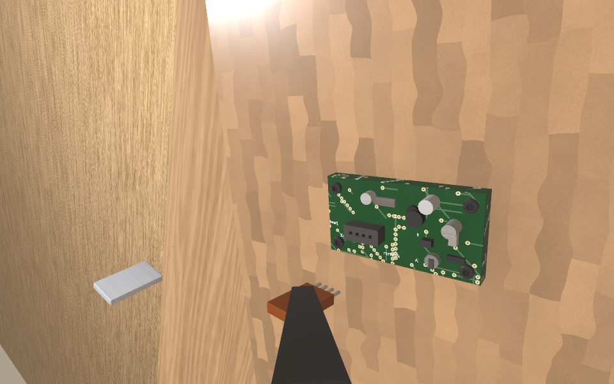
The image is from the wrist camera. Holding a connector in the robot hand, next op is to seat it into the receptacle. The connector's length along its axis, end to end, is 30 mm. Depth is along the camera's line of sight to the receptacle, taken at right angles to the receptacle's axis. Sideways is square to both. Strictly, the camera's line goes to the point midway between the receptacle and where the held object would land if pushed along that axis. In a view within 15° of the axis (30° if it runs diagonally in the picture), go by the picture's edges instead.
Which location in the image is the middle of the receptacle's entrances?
(360, 235)

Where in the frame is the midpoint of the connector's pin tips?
(330, 287)

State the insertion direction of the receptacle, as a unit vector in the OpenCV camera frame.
[0.59, -0.26, 0.76]

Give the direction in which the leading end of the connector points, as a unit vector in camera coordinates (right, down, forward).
[0.67, -0.17, 0.72]

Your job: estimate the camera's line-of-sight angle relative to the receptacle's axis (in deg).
37 degrees

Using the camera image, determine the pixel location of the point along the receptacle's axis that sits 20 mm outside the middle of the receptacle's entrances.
(337, 251)

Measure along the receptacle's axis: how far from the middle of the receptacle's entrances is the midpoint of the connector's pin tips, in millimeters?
27 mm

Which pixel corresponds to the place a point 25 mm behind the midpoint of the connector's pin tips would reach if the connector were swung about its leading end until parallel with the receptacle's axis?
(293, 316)

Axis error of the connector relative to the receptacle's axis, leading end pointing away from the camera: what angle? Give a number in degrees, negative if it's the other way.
-1

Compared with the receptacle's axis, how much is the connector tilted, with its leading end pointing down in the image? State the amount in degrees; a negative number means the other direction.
7

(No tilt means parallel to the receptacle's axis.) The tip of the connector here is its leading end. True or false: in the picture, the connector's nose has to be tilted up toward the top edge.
True

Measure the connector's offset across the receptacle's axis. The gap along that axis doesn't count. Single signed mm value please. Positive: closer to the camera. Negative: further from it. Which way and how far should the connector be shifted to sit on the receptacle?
10

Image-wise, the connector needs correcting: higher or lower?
Higher

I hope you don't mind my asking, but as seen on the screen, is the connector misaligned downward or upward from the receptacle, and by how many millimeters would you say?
Downward, 11 mm

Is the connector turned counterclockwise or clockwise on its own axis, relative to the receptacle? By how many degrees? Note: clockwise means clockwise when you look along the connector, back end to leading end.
Clockwise, 2 degrees
